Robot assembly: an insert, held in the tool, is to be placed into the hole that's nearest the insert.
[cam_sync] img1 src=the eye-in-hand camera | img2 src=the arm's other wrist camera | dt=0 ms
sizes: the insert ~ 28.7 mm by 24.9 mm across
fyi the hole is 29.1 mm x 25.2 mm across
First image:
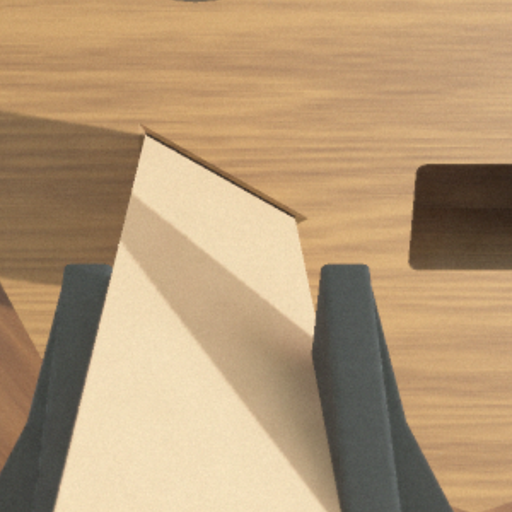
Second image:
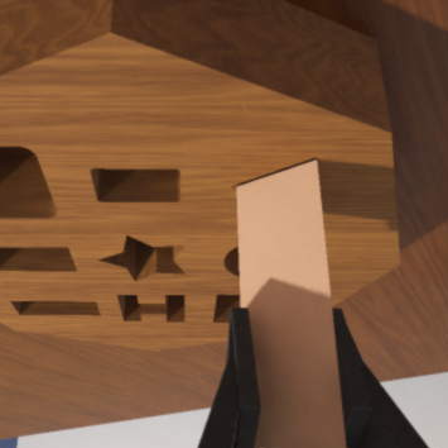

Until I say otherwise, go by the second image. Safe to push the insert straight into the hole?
Yes. It's lined up and straight, so push it straight in.
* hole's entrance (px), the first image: [197, 218]
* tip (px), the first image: [197, 219]
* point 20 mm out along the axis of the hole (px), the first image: [195, 261]
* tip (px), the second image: [283, 187]
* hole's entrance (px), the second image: [283, 186]
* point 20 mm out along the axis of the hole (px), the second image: [287, 236]
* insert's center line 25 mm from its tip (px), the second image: [288, 249]
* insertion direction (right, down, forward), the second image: [0.01, -0.93, 0.36]
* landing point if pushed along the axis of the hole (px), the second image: [283, 186]
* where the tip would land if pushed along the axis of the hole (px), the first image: [197, 218]
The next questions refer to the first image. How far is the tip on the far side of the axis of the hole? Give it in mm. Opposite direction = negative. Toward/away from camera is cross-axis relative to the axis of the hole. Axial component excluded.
0
